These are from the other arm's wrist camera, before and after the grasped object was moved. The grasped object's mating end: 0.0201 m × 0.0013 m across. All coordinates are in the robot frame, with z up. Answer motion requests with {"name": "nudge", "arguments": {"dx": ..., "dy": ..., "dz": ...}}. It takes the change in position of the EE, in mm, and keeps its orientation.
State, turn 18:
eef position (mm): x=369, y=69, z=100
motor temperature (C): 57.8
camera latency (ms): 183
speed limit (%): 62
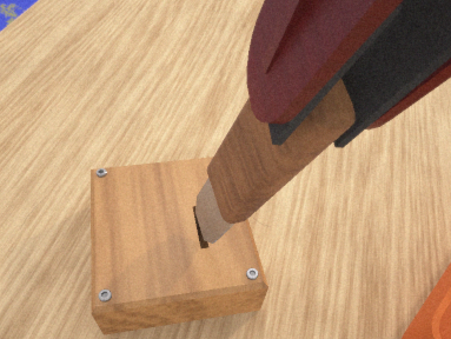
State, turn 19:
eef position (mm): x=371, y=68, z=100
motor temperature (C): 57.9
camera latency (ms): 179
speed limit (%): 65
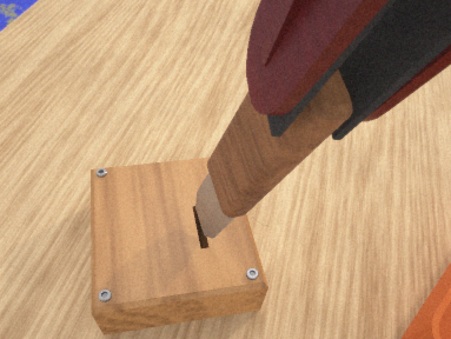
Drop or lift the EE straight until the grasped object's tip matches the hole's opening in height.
{"name": "nudge", "arguments": {"dx": 0, "dy": 0, "dz": -3}}

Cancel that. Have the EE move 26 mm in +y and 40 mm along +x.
{"name": "nudge", "arguments": {"dx": 40, "dy": 26, "dz": 0}}
